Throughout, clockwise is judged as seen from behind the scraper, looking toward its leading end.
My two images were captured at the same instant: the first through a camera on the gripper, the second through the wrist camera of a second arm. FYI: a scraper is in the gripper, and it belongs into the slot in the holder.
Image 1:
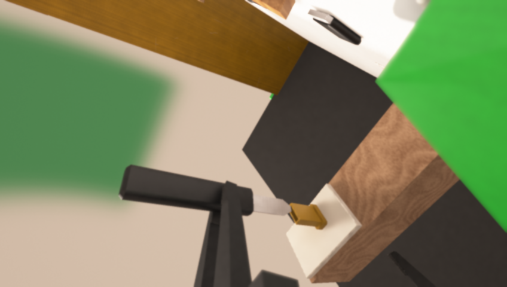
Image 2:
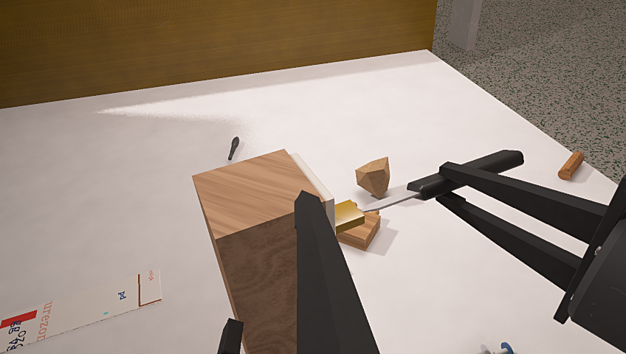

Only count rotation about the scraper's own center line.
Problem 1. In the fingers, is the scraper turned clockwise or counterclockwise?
clockwise
